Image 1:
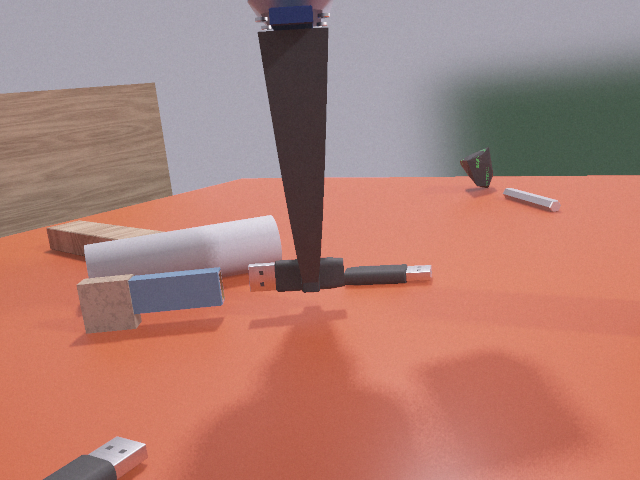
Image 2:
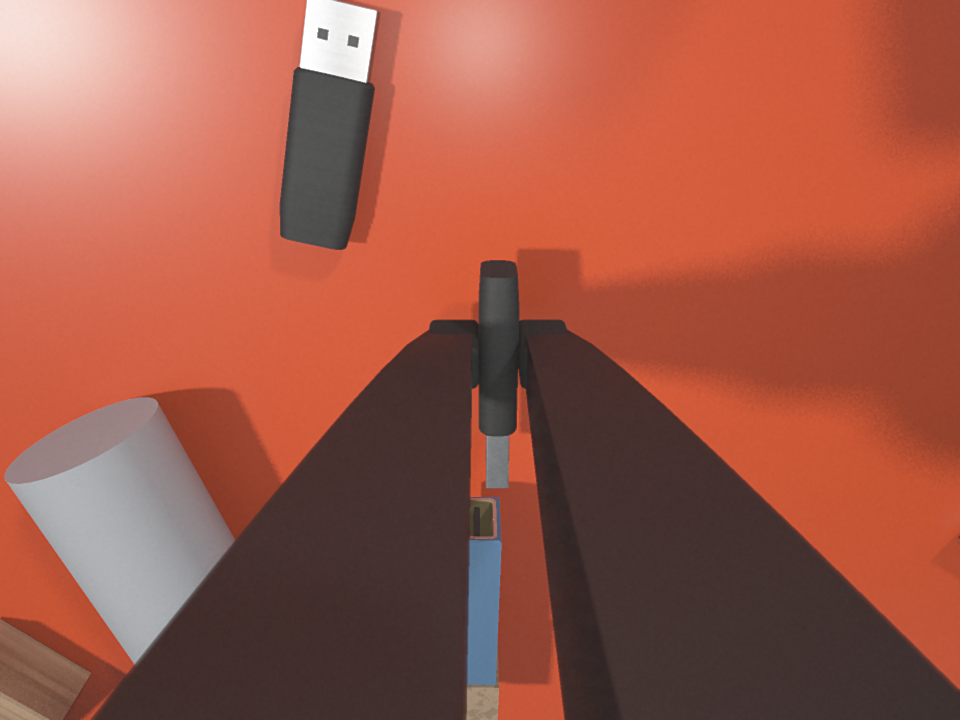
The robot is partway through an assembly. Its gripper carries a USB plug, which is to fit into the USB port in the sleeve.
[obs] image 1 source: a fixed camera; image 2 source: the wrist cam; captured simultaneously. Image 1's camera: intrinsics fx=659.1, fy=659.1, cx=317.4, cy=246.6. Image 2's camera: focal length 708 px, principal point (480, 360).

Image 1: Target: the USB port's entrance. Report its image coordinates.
(221, 286)
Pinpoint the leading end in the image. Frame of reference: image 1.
(249, 278)
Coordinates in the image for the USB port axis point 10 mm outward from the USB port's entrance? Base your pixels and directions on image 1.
(243, 284)
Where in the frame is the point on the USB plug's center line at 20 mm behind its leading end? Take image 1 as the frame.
(293, 275)
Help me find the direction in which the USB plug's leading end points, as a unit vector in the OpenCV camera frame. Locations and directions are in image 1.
[-1.00, 0.06, 0.00]
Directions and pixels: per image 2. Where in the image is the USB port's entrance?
(481, 517)
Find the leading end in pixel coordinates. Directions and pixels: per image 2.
(496, 473)
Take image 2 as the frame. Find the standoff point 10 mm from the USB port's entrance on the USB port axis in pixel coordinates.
(482, 478)
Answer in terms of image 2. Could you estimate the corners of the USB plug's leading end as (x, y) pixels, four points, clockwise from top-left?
(485, 458), (506, 458), (508, 489), (485, 489)
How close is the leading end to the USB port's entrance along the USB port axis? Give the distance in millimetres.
13.6 mm
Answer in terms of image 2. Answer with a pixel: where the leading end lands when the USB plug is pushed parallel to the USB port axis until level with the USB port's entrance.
(494, 527)
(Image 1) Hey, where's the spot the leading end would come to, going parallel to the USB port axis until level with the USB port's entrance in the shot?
(219, 281)
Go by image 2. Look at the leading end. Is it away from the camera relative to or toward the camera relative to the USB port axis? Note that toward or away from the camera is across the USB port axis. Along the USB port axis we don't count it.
toward
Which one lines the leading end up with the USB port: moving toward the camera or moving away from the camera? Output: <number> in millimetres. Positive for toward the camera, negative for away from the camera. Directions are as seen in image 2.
-3.2
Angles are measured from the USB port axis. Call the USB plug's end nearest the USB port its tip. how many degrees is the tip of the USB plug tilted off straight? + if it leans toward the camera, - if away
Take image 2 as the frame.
+2°
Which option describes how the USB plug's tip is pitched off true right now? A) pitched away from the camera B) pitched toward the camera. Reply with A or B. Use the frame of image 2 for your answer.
B
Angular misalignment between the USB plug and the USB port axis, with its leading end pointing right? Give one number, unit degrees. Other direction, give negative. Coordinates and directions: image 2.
+1
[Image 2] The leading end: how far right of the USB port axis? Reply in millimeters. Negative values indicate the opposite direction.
+2.9
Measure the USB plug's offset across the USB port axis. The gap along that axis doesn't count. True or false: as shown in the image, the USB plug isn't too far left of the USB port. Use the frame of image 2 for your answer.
True
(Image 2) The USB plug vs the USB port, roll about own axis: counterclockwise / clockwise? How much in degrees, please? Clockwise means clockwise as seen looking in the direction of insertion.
0 deg
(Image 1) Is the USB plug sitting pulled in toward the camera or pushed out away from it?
Pulled in toward the camera, 3.6 mm.
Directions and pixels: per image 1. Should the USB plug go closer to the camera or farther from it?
Farther
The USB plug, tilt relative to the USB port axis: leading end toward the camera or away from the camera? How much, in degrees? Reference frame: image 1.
2 deg toward
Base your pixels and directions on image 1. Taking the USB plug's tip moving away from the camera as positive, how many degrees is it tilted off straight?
-2°
